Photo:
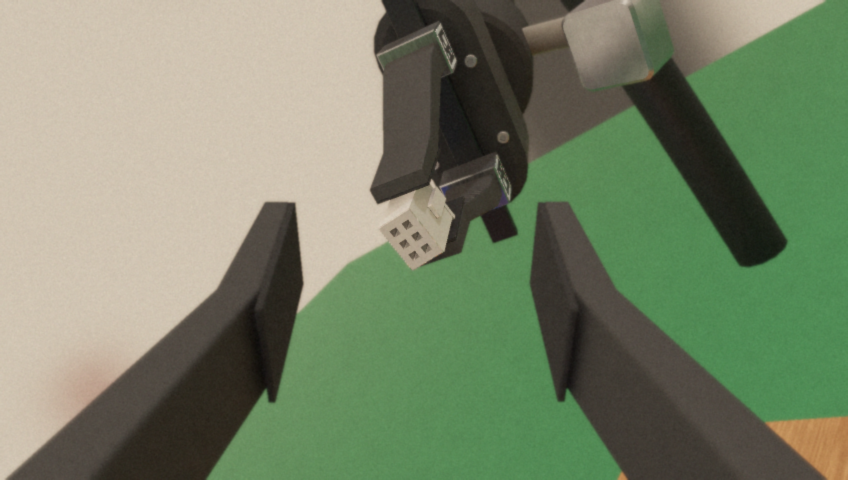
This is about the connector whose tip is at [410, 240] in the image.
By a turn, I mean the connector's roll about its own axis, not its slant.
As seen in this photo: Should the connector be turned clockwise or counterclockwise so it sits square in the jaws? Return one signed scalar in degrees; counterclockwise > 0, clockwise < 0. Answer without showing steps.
-12
